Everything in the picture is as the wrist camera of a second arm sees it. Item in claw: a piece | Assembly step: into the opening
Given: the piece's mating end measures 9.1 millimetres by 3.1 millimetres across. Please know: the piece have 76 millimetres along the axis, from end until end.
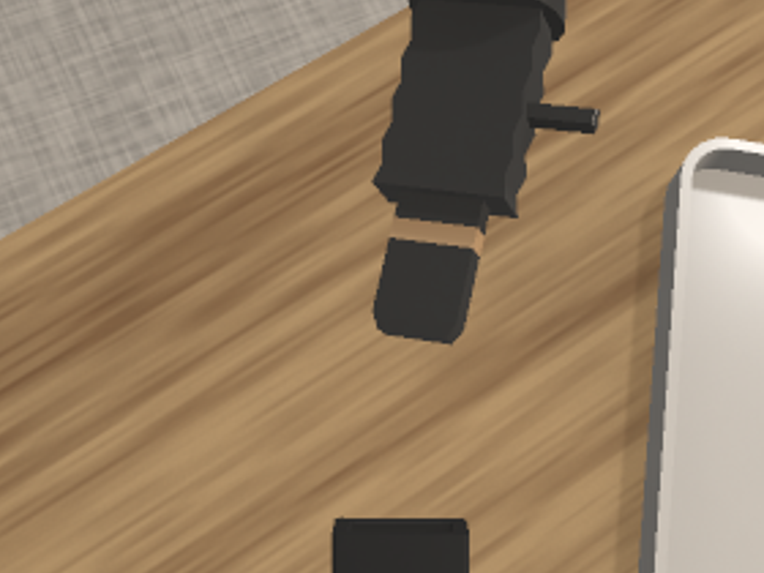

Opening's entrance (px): [400, 526]
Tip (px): [414, 336]
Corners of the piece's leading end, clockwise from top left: [377, 328], [445, 338], [452, 344], [384, 334]
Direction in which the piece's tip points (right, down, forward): [-0.21, 0.95, -0.22]
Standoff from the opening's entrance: 19.7 mm
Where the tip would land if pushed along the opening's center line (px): [412, 527]
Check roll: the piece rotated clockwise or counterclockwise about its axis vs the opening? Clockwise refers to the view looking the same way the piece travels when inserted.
Clockwise
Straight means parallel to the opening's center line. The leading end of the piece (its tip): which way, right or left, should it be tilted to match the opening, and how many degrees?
Right, 12°
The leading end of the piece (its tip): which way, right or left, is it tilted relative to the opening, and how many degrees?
Left, 12°
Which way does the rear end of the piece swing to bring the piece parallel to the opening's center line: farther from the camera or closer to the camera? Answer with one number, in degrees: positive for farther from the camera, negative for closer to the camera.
-18
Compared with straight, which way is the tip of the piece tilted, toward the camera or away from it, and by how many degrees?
Toward the camera, 18°
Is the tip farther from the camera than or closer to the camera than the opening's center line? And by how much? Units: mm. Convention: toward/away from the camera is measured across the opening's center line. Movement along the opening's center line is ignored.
0.8 mm closer
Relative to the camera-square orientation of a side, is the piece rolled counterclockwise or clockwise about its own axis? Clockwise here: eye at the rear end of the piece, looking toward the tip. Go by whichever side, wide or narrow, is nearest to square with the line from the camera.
Clockwise
